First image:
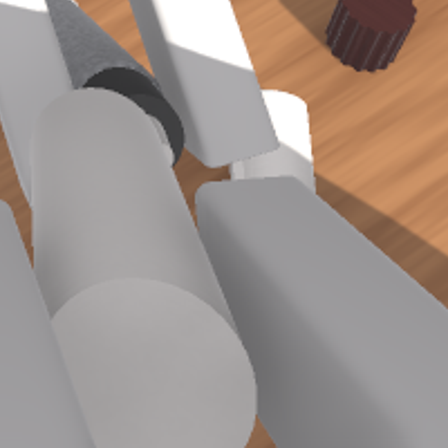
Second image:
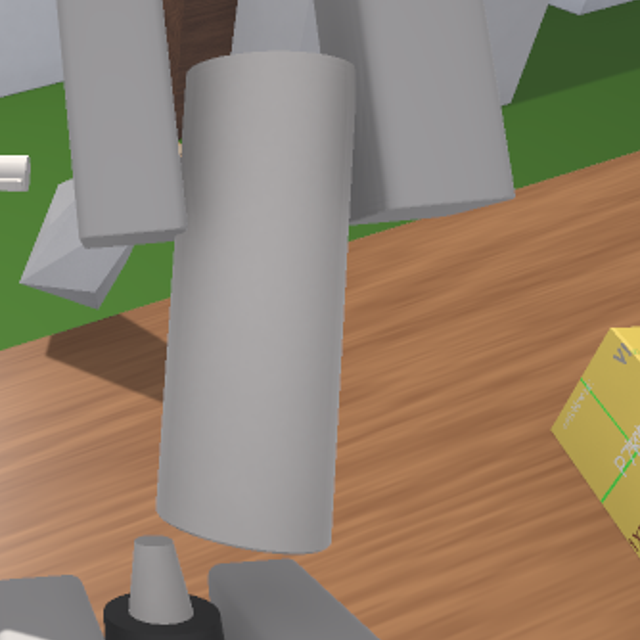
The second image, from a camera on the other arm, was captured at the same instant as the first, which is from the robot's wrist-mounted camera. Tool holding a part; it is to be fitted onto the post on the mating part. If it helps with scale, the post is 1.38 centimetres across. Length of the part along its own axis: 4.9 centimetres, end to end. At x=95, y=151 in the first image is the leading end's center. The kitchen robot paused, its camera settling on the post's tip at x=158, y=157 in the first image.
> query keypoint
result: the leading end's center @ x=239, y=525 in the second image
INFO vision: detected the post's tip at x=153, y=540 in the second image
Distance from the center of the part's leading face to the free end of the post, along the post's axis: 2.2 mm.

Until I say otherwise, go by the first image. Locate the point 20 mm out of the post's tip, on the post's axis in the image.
x=215, y=225

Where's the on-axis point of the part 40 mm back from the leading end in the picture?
x=131, y=323

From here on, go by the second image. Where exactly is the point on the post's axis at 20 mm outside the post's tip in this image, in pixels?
x=135, y=359

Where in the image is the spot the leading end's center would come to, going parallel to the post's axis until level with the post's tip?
x=242, y=547

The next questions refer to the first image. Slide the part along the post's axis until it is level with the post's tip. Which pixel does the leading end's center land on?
x=91, y=145

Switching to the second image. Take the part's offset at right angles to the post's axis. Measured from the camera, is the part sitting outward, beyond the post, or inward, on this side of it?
Inward

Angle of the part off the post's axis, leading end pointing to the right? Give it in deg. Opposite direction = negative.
-10

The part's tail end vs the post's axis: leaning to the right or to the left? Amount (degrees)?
right, 10°

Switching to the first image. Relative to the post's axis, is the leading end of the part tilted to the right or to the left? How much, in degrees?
right, 10°

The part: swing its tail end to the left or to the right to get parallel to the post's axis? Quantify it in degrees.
right, 10°
